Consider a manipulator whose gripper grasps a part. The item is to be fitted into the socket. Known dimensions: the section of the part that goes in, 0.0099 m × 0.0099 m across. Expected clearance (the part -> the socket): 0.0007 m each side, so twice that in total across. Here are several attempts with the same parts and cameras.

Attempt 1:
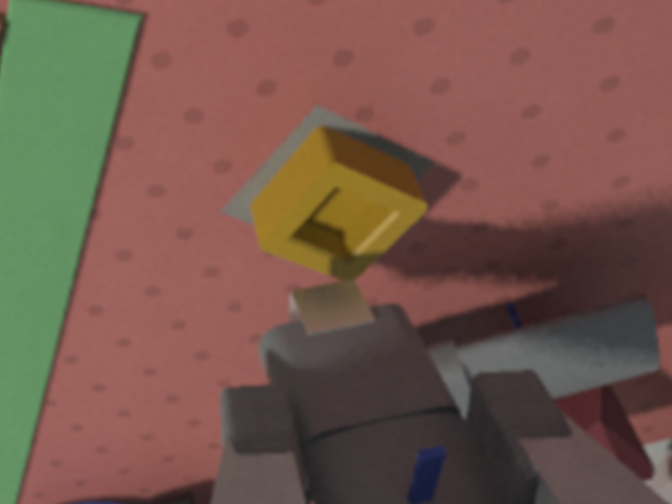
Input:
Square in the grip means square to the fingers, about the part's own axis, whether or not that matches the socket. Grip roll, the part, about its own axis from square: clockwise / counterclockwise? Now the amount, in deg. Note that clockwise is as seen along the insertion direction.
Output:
0 deg

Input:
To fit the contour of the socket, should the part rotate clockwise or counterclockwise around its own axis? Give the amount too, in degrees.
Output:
Clockwise, 34 deg

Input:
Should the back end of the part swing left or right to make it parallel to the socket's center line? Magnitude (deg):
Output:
Left, 7 deg

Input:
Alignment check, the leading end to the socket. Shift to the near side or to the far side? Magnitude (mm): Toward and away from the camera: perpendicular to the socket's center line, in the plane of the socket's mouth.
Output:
Near side, 7.0 mm
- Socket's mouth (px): (342,227)
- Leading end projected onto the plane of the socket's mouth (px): (308,269)
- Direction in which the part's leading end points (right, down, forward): [-0.21, -0.67, 0.71]

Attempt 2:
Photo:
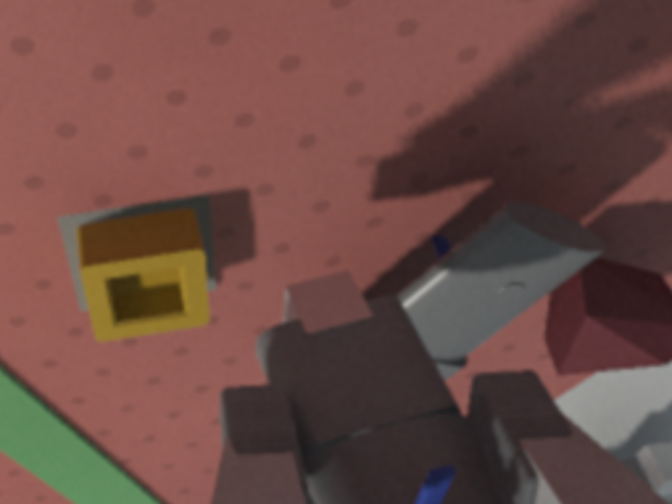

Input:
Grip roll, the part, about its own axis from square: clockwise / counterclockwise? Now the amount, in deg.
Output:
0 deg

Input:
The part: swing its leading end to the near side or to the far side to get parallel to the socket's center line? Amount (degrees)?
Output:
Far side, 4 deg

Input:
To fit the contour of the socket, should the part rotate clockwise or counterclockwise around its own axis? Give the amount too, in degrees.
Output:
Counterclockwise, 2 deg

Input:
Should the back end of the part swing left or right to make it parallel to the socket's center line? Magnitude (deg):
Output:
Left, 8 deg

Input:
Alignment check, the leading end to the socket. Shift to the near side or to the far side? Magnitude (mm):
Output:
Far side, 1.1 mm
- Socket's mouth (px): (147,297)
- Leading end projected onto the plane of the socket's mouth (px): (301,258)
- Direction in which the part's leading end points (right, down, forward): [-0.28, -0.74, 0.61]

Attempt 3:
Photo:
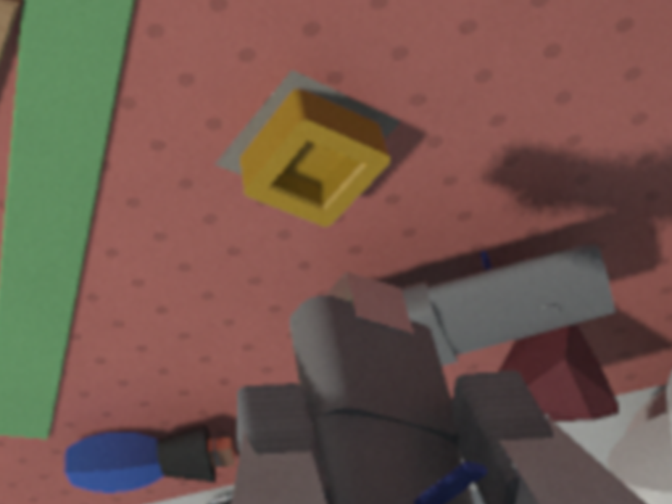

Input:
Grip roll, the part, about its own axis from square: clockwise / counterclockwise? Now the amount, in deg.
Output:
Clockwise, 28 deg

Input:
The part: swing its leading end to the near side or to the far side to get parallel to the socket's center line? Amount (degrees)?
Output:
0 deg

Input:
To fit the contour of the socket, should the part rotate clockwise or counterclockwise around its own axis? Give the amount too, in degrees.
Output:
Clockwise, 3 deg

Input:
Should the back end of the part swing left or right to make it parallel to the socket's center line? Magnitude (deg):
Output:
0 deg

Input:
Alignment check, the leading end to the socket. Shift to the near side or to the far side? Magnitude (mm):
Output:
Far side, 1.2 mm
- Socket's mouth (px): (316,176)
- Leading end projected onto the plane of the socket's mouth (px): (323,169)
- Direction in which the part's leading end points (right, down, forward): [-0.04, -0.72, 0.69]

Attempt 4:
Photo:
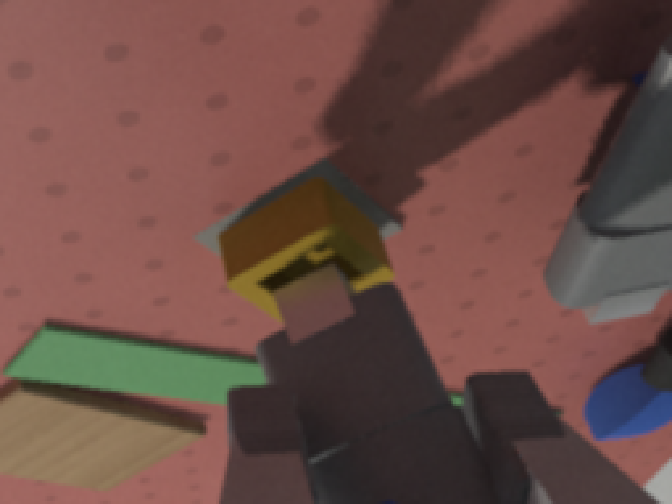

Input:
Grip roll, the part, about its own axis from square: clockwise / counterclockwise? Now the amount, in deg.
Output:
Counterclockwise, 27 deg

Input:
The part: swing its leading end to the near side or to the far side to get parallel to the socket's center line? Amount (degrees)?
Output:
Far side, 6 deg

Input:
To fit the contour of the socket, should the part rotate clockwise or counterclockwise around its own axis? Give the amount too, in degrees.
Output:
Counterclockwise, 10 deg

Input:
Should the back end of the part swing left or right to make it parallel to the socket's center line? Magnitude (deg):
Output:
Left, 6 deg

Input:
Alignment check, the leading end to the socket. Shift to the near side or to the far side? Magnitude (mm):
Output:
Near side, 0.5 mm
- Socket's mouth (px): (312,280)
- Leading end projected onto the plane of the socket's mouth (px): (311,282)
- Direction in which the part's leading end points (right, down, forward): [-0.26, -0.81, 0.53]

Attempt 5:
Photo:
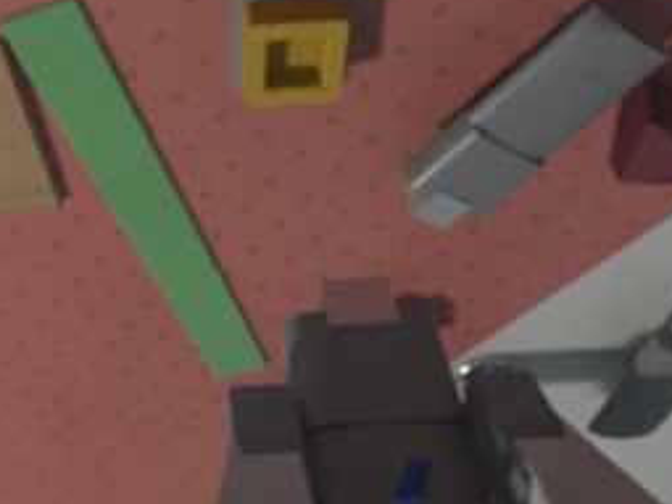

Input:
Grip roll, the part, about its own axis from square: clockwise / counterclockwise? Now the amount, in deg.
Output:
0 deg

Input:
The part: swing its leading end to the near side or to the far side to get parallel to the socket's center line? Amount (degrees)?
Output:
0 deg

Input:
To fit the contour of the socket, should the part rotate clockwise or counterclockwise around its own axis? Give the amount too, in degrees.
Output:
0 deg

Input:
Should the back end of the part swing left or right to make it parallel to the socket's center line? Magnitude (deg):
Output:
0 deg

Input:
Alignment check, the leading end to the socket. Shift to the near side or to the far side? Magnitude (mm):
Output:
0.0 mm
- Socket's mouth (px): (295,65)
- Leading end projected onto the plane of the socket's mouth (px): (295,65)
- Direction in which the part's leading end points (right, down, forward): [-0.04, -0.72, 0.69]

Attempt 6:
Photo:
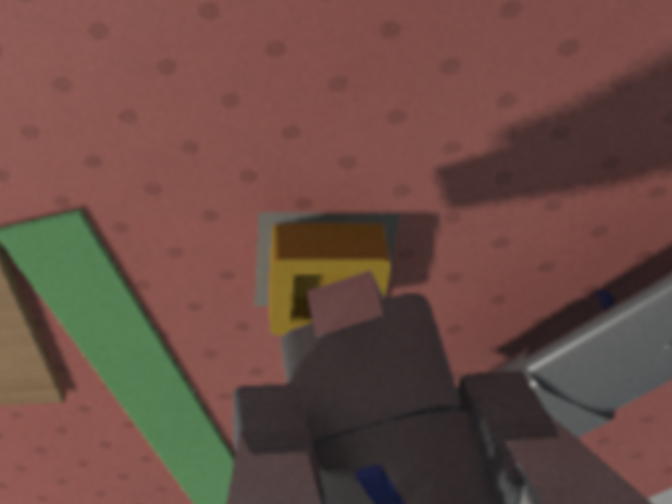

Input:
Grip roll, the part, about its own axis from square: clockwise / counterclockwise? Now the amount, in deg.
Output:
Counterclockwise, 24 deg

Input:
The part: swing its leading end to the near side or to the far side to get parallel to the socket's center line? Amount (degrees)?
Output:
Far side, 3 deg

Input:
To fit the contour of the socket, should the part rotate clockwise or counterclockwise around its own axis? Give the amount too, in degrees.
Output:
Clockwise, 24 deg

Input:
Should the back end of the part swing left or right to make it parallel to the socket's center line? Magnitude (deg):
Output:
Left, 5 deg

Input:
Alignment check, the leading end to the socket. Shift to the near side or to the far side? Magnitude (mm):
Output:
Far side, 12.9 mm
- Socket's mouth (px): (327,299)
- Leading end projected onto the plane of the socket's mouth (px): (342,243)
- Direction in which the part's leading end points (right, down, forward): [-0.04, -0.72, 0.69]

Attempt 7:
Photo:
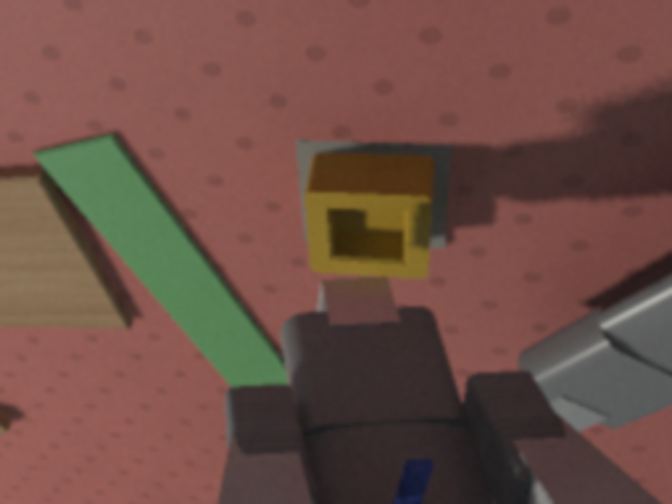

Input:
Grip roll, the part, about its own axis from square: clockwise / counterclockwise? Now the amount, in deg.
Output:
0 deg

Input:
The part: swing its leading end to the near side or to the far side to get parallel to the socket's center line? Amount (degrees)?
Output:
Near side, 3 deg

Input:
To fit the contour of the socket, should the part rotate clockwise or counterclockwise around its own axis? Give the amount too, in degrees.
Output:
Counterclockwise, 8 deg

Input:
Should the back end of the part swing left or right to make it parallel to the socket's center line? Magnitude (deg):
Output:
Left, 16 deg

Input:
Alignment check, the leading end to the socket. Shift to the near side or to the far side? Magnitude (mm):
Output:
Near side, 1.1 mm
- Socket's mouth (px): (367,236)
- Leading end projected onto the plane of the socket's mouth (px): (358,240)
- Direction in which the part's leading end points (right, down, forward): [-0.04, -0.72, 0.69]

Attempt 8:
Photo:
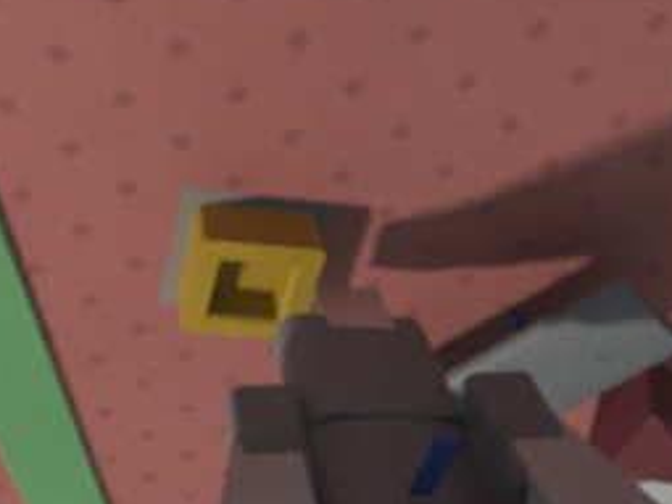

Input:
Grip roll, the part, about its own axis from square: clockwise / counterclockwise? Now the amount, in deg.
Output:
Clockwise, 11 deg

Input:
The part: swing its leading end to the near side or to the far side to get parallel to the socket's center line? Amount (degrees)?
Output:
0 deg

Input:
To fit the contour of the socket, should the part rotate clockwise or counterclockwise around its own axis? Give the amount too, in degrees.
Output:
Clockwise, 1 deg

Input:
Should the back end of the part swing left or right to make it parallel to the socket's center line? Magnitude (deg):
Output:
Left, 3 deg

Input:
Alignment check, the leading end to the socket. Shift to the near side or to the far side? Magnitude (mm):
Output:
Near side, 5.1 mm
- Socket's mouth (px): (251,292)
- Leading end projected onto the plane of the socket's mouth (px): (334,297)
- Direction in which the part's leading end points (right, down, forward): [-0.11, -0.63, 0.77]
